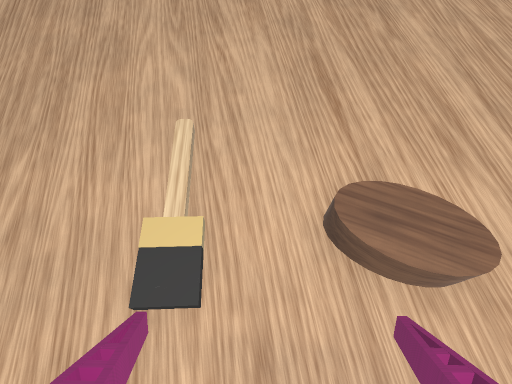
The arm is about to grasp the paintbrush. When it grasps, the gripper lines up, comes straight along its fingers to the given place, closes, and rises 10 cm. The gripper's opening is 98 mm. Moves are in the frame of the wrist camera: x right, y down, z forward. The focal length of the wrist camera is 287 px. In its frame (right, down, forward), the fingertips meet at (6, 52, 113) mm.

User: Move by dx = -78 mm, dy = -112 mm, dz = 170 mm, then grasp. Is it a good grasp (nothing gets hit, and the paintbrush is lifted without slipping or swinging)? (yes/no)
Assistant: no

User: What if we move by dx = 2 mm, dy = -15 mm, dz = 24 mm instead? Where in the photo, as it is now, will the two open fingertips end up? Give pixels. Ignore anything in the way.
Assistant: (170, 267) and (374, 271)
